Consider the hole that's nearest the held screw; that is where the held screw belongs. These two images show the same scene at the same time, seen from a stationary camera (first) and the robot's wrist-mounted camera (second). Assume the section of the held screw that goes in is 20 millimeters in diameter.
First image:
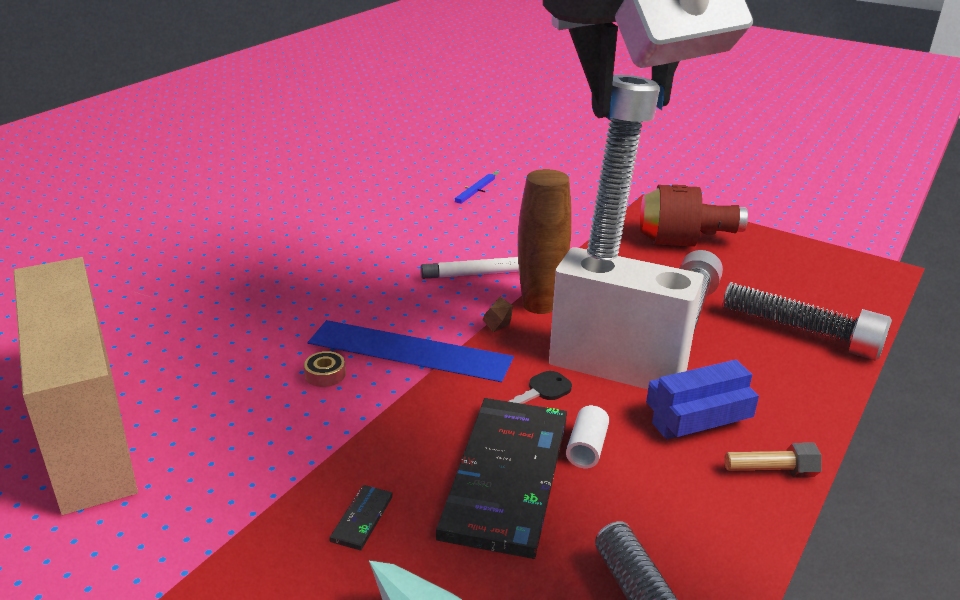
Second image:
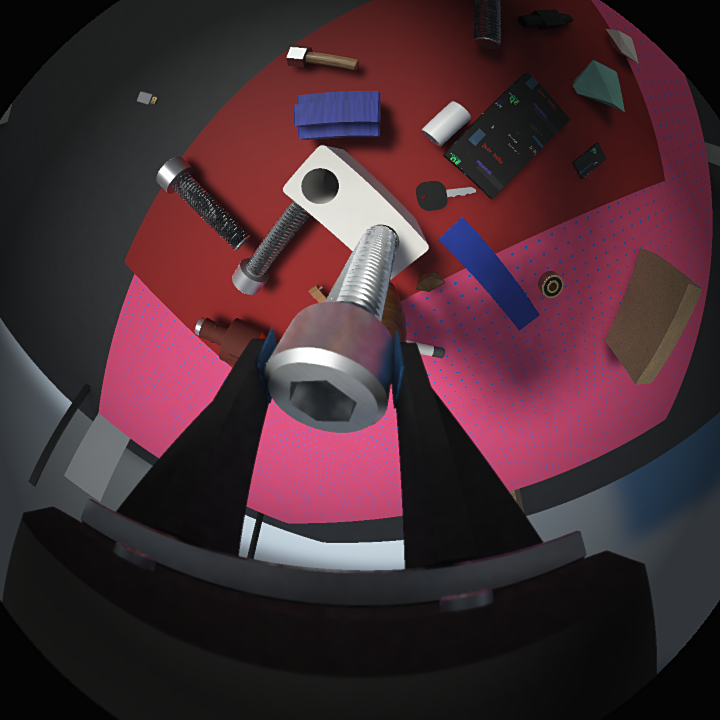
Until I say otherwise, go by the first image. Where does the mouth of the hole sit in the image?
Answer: (597, 264)

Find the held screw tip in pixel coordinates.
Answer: (602, 254)

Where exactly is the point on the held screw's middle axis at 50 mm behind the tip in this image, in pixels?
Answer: (615, 178)

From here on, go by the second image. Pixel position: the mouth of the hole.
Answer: (380, 241)

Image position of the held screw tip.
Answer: (379, 241)

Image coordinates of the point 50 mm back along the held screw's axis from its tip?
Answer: (364, 282)

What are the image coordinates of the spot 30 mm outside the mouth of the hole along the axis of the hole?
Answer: (379, 259)

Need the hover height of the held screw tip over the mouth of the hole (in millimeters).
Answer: 8.8 mm

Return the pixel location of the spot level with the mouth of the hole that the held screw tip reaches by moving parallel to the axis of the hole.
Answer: (380, 237)

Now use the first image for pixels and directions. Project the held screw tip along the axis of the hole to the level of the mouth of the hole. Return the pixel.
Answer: (600, 266)

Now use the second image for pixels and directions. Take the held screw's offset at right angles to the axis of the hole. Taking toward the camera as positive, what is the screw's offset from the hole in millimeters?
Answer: 2.9 mm

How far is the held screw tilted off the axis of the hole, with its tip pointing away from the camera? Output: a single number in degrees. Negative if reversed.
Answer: -3

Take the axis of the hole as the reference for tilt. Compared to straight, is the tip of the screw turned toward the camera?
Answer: Yes

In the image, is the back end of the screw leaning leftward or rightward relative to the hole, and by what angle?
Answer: Leftward, 6°

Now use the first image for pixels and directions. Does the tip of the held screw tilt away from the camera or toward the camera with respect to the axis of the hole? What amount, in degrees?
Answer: toward, 5 deg
